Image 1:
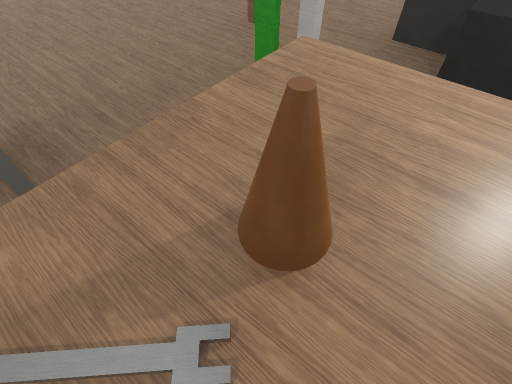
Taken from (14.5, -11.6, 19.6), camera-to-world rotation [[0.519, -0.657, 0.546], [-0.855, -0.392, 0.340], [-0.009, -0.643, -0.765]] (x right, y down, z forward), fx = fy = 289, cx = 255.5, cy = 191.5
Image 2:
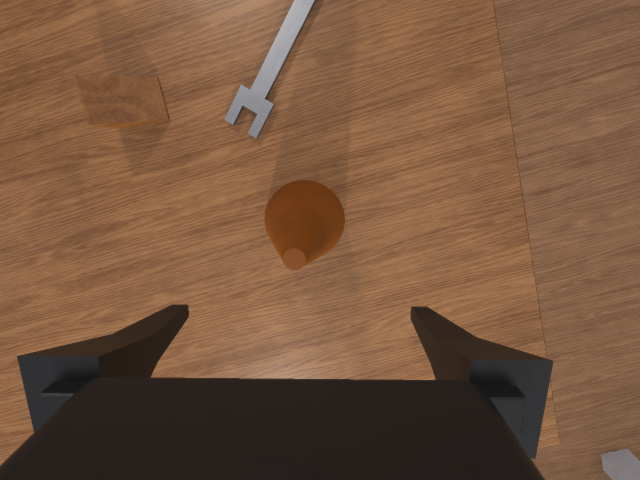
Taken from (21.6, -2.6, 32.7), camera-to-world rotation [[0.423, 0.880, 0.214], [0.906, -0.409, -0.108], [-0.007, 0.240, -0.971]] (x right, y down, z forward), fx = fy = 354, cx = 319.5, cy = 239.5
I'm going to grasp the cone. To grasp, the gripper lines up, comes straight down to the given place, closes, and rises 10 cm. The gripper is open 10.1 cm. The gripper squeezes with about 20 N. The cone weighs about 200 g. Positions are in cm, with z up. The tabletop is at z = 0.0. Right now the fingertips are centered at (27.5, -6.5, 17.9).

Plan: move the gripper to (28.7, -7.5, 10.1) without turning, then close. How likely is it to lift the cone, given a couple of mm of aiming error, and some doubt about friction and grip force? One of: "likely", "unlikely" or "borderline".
unlikely

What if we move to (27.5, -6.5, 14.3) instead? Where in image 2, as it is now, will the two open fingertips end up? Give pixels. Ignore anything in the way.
(212, 282) and (394, 283)

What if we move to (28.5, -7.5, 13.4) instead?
(211, 298) and (383, 299)
